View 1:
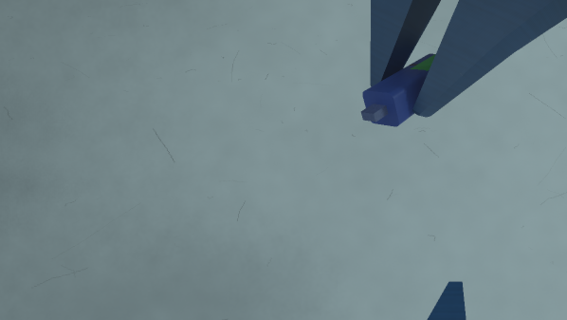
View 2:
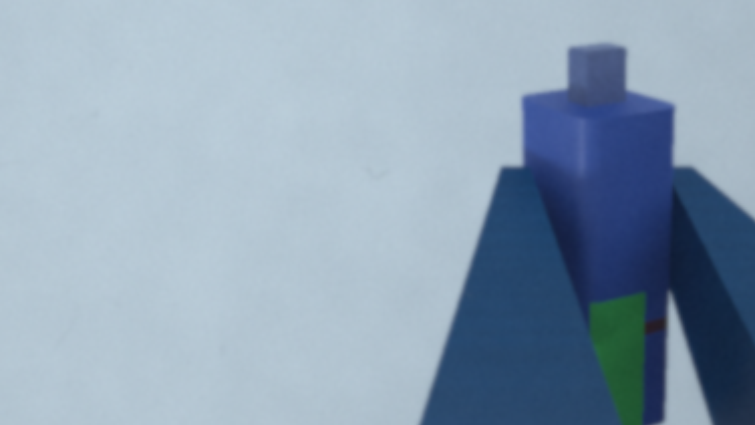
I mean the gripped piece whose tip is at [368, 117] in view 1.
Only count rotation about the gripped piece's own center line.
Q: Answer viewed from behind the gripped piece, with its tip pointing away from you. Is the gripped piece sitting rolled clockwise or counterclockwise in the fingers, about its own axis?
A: clockwise
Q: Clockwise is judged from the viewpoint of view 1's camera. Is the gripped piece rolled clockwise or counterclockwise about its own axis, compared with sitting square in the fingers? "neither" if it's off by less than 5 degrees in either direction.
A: counterclockwise
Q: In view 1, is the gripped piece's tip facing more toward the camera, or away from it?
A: toward
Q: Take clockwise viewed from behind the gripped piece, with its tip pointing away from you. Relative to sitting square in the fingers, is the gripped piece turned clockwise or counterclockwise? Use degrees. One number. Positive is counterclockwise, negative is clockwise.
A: -23
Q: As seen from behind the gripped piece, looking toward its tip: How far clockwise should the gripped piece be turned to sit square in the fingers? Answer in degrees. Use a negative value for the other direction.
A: -23
